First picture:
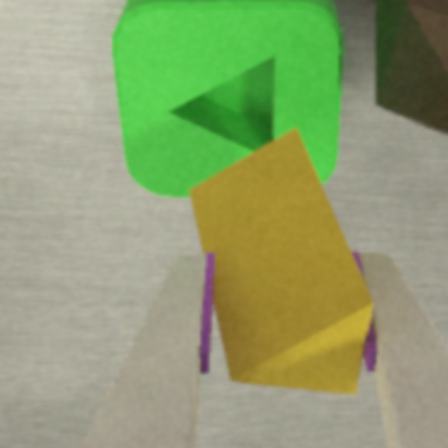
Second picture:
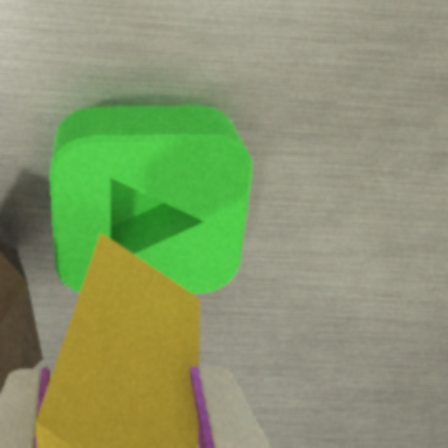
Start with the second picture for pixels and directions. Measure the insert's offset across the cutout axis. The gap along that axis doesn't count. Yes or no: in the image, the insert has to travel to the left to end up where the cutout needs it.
No
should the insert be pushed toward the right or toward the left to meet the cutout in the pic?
toward the right
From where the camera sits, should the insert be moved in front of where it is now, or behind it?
behind
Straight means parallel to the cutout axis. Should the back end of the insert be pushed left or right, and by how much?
Right, 11.9°
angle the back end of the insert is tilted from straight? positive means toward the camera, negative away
+8.7°
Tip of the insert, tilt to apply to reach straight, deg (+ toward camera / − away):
8.7°
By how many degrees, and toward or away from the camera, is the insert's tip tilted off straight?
8.7 degrees, away from the camera.
